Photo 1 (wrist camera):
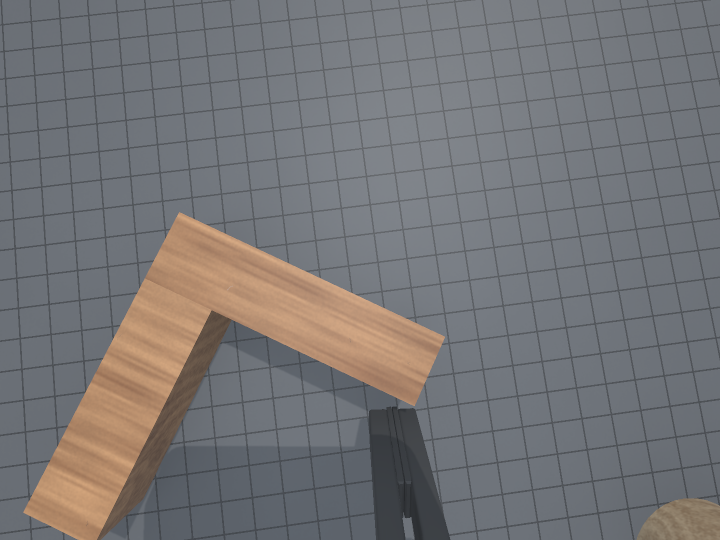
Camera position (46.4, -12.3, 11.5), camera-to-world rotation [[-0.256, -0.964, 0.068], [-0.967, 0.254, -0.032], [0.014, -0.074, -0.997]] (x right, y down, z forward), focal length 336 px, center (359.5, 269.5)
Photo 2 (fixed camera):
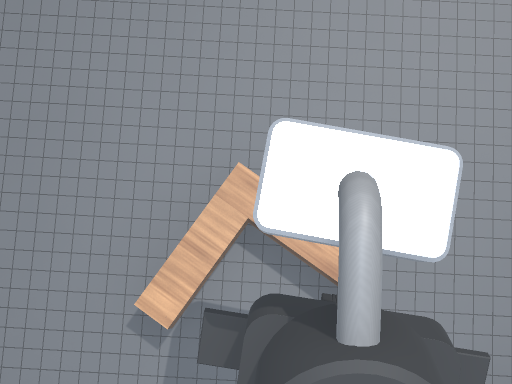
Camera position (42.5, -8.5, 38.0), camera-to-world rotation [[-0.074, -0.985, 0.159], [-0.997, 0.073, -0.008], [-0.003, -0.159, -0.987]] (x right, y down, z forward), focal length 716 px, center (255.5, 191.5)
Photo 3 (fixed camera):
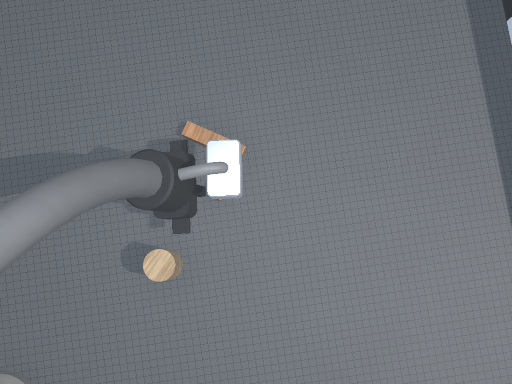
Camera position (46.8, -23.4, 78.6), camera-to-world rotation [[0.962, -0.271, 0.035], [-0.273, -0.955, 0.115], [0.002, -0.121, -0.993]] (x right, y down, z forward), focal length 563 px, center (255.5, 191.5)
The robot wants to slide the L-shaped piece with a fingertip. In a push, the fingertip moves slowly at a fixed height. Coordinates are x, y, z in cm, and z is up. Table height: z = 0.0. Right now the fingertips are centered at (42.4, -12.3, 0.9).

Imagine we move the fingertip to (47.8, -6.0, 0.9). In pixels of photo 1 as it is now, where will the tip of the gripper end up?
(148, 303)

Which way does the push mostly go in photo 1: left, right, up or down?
left

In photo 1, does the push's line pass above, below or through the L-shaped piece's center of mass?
Through it

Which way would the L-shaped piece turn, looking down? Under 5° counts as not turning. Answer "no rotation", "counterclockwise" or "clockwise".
no rotation

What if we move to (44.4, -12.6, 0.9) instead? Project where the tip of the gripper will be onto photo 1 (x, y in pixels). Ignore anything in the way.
(383, 354)

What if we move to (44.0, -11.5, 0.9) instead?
(351, 374)
